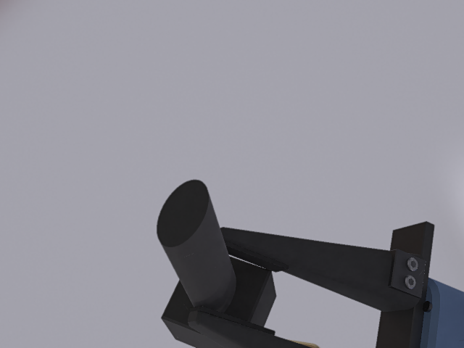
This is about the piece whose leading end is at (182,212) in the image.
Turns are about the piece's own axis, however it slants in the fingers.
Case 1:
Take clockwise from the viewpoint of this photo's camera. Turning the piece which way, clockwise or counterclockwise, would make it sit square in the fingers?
Counterclockwise

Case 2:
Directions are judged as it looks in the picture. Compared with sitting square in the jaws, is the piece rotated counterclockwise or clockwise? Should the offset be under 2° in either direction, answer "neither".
Clockwise

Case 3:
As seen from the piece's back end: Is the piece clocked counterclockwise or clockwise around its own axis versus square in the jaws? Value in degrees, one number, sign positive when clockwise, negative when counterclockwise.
-9.3

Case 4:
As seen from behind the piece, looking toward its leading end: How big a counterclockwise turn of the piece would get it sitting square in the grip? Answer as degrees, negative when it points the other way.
-9.3
